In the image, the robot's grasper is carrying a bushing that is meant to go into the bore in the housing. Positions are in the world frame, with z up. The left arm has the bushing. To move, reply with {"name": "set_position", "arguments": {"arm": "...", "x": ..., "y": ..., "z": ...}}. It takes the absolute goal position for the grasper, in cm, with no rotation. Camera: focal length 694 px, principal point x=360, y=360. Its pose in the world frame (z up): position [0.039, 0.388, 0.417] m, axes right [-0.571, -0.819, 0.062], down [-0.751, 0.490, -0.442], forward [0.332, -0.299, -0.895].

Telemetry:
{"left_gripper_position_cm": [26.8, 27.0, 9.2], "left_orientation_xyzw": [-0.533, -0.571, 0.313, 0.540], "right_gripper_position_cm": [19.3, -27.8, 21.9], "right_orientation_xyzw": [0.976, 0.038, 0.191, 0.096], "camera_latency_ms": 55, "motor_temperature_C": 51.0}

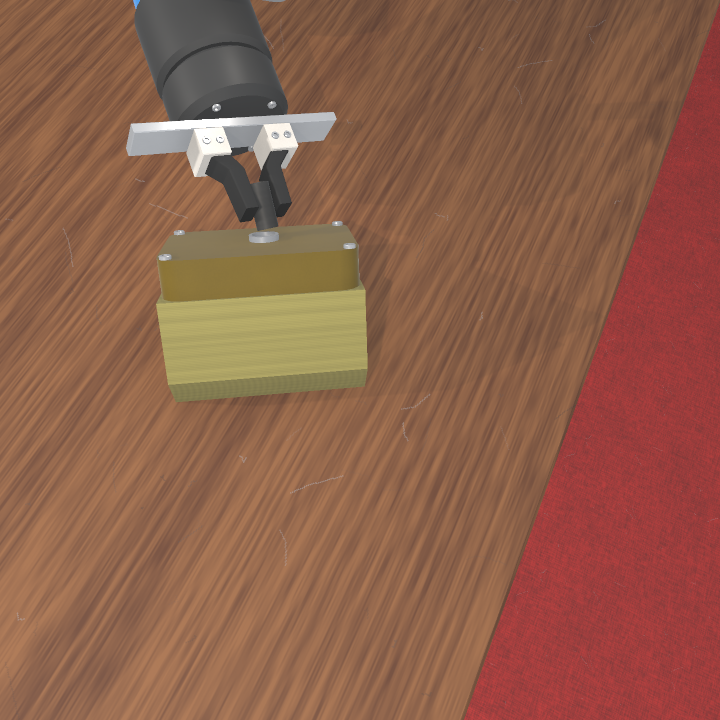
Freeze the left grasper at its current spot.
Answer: {"name": "set_position", "arguments": {"arm": "left", "x": 26.8, "y": 27.0, "z": 9.2}}
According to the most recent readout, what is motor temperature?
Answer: 51.0 C
